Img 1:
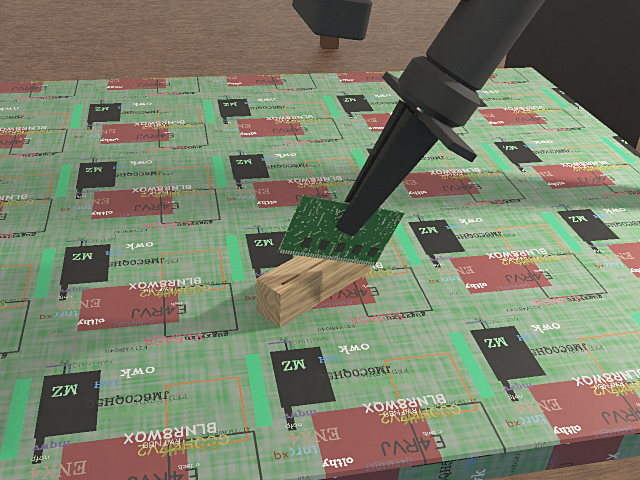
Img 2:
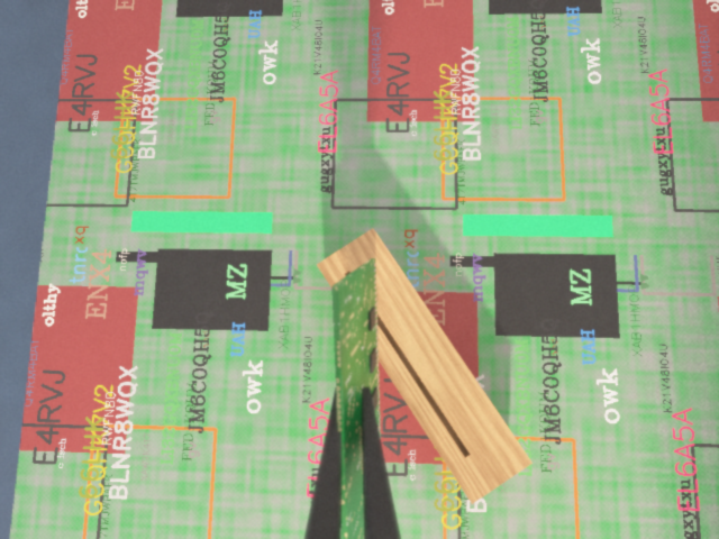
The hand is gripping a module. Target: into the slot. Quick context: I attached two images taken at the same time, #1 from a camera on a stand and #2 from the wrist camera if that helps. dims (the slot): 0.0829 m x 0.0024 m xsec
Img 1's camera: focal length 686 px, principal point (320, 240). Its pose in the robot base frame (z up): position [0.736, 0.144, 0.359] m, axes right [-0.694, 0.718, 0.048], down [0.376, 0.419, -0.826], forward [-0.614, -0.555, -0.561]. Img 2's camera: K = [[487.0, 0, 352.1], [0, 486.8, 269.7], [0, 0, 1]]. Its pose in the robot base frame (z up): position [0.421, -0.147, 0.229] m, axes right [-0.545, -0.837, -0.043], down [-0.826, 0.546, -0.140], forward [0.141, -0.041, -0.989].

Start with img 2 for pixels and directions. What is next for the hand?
Tilt the module's tail end 9° right and 16° toward the top of the picture, pivoting on its leading end. Turn it 33° counterclockwise, as seen from its tail end. Move the module 11.1 mm right and 2.9 mm toward the top of the picture. Then slide it straight in.
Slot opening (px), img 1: (319, 262)
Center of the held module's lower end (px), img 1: (327, 258)
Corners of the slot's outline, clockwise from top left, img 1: (281, 283), (352, 243), (354, 244), (284, 284)
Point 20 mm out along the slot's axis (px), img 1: (321, 242)
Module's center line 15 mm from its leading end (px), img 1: (334, 245)
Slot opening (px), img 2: (405, 361)
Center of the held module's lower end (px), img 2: (376, 370)
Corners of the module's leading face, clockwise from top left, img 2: (371, 263), (376, 263), (381, 472), (377, 471)
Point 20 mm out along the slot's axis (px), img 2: (409, 364)
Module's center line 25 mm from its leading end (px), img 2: (364, 398)
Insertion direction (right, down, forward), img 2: [0.04, 0.14, 0.99]
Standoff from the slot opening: 11.5 mm
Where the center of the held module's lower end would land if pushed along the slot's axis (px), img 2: (376, 369)
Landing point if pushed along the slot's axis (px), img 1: (326, 270)
